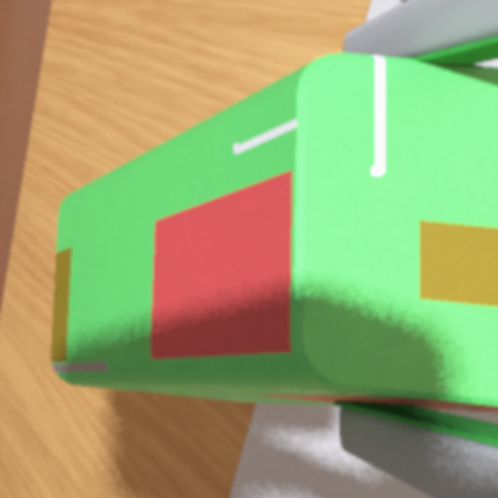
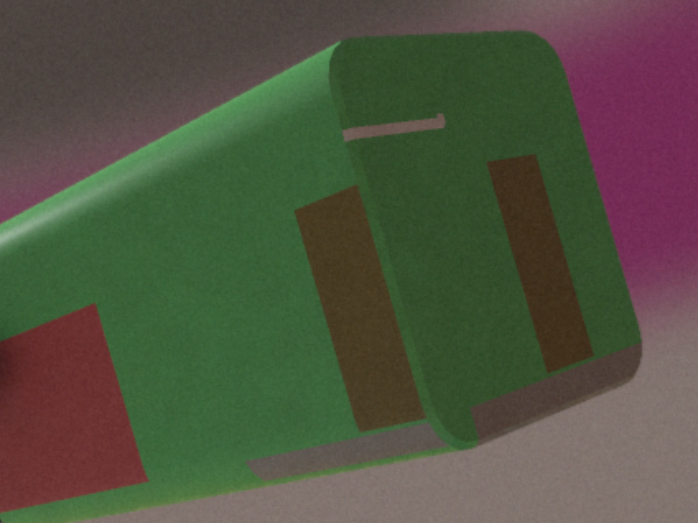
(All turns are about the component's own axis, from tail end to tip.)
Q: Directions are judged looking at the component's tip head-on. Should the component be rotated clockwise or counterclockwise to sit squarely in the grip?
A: clockwise
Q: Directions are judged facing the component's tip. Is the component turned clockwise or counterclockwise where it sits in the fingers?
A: counterclockwise
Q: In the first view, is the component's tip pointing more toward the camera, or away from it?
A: away
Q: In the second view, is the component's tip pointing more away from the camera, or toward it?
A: toward
